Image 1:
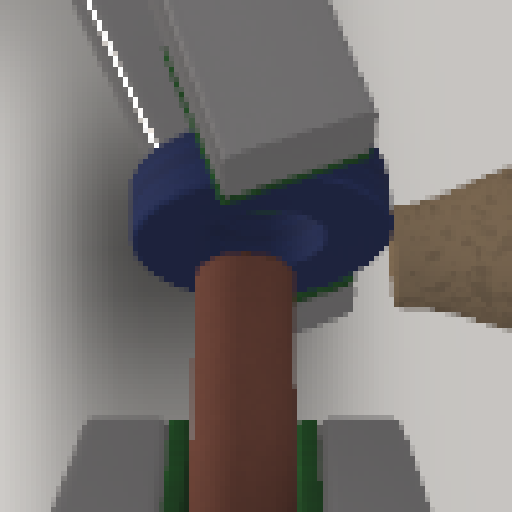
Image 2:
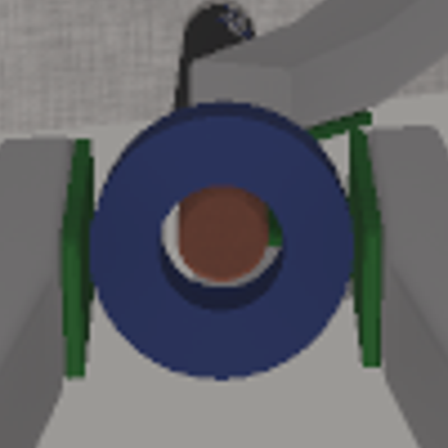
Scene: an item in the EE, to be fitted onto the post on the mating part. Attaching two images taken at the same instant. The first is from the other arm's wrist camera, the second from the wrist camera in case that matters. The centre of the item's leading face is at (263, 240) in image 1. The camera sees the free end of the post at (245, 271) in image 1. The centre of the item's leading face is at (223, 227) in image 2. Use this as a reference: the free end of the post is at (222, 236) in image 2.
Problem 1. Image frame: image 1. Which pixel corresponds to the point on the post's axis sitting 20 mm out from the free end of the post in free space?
(248, 66)
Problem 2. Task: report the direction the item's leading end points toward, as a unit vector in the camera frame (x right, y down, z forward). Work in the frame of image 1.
[0.08, 0.80, -0.60]
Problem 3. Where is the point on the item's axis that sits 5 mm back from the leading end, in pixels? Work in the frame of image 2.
(221, 246)
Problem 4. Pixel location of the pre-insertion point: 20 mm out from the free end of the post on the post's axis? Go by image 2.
(223, 305)
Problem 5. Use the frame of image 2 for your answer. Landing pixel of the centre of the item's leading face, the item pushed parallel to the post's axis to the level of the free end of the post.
(223, 219)
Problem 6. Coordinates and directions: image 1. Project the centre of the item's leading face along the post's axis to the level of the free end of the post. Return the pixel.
(263, 270)
